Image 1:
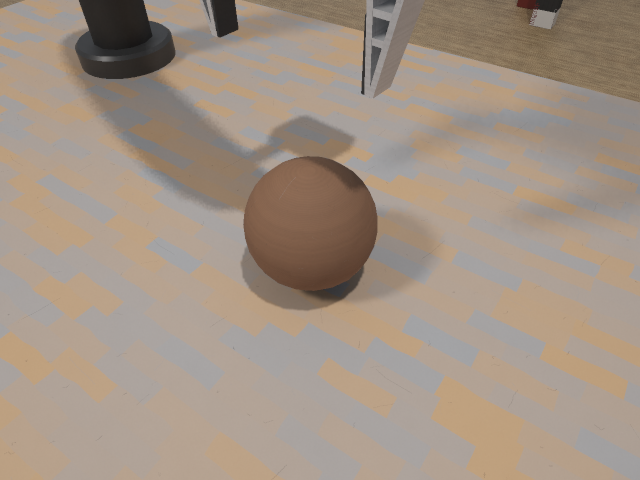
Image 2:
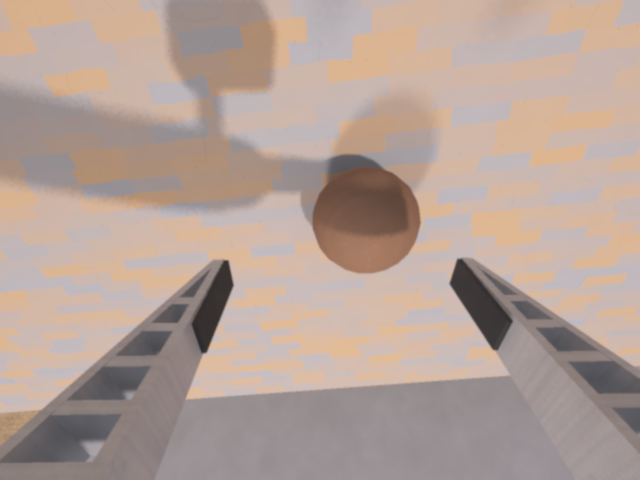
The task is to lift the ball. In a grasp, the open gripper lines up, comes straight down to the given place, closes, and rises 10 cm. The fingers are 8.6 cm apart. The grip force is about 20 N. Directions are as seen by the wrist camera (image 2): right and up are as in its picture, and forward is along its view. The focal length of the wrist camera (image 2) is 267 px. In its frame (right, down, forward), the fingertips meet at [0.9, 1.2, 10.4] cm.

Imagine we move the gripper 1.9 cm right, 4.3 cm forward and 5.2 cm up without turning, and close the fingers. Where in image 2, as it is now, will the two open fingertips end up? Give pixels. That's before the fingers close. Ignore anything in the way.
[291, 167] and [447, 166]

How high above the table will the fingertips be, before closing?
4.9 cm

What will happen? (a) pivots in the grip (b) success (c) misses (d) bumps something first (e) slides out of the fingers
c

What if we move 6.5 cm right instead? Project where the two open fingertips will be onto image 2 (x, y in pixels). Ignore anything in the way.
[398, 272] and [618, 271]

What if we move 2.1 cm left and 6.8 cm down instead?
[177, 447] and [398, 444]
